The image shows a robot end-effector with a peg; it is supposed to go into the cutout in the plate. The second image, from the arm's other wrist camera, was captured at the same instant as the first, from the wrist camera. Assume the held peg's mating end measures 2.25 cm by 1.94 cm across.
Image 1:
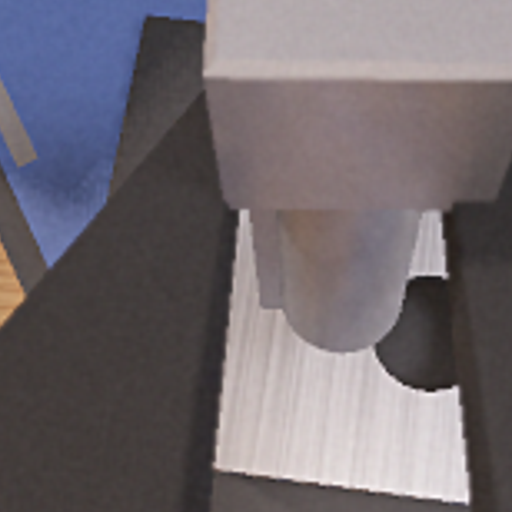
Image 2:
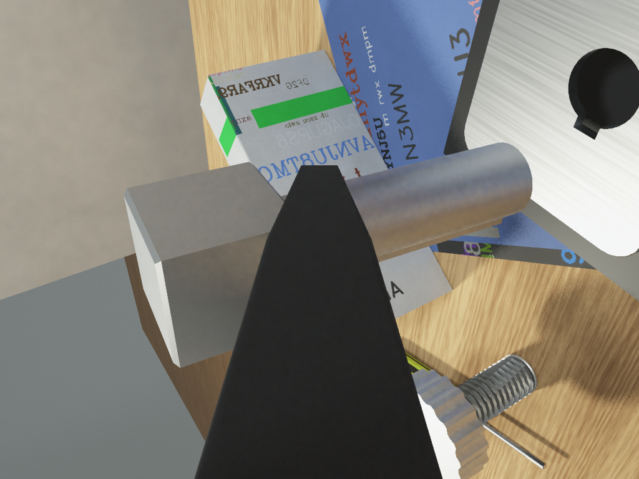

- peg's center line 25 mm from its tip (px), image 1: x=346, y=235
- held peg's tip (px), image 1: x=341, y=294
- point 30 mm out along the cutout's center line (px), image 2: x=529, y=114
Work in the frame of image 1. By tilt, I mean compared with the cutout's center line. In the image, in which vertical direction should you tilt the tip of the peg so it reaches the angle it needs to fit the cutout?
Up
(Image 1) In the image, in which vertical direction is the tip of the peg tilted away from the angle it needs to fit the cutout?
Down
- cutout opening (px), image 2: x=603, y=89
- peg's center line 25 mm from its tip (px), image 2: x=428, y=200
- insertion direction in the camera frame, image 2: [0.84, -0.33, 0.44]
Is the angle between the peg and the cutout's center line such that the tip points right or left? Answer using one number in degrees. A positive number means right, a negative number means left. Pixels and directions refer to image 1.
-1
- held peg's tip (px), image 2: x=504, y=178
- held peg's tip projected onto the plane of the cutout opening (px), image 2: x=588, y=144
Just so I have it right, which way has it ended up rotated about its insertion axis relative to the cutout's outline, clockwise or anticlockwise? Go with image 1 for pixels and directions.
Anticlockwise
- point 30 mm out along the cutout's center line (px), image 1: x=443, y=297
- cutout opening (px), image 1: x=429, y=332
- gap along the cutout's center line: 35.2 mm
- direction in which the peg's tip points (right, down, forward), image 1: [-0.02, 0.44, 0.90]
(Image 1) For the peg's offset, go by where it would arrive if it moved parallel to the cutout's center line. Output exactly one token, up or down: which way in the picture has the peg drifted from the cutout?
down
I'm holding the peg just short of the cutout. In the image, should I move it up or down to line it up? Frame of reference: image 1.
up
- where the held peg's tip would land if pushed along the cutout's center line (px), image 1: x=341, y=335
